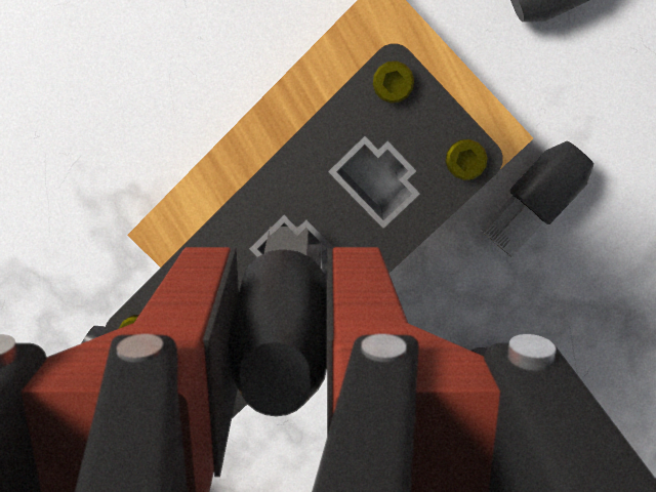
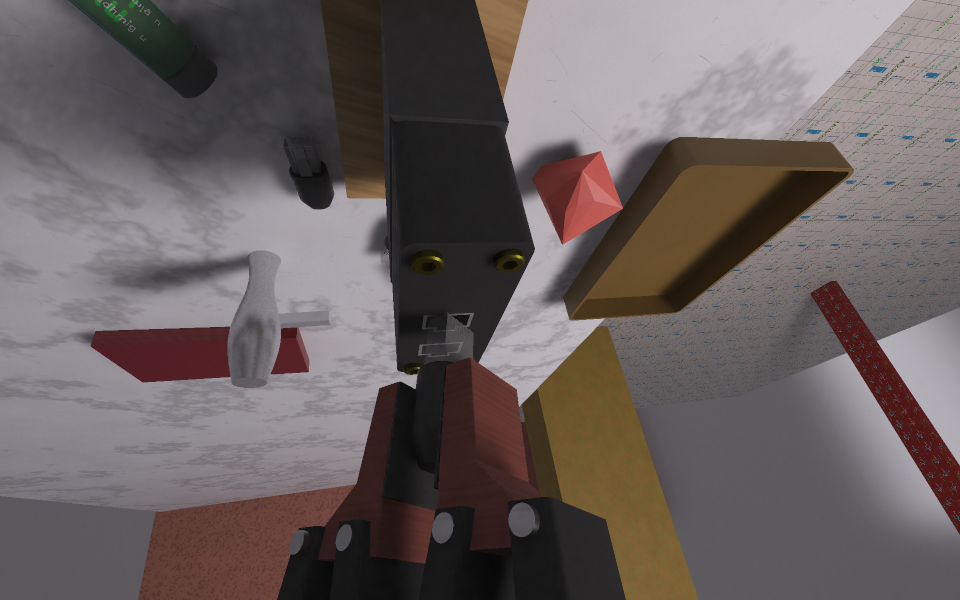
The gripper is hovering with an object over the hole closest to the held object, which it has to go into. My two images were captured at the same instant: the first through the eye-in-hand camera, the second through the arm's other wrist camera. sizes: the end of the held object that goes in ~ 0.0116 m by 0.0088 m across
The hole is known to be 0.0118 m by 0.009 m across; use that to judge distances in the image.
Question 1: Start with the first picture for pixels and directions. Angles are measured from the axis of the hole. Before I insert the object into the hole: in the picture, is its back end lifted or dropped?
Dropped

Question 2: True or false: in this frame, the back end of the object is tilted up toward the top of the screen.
False

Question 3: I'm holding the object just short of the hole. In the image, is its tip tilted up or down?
Up

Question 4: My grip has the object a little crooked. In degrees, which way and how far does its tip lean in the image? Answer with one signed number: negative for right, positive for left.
3°

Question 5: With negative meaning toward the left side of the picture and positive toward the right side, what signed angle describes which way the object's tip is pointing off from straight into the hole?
-3°

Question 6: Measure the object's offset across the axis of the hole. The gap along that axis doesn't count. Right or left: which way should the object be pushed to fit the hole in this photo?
It should be pushed to the right.

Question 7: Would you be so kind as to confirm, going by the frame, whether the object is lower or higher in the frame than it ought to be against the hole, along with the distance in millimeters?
Higher, 0.8 mm

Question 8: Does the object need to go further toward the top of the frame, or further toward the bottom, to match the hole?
Further toward the bottom

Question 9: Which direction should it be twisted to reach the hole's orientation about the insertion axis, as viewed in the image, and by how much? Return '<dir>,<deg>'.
counterclockwise,45

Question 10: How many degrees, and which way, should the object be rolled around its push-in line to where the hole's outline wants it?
45° counterclockwise.

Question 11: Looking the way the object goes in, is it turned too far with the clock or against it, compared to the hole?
With it
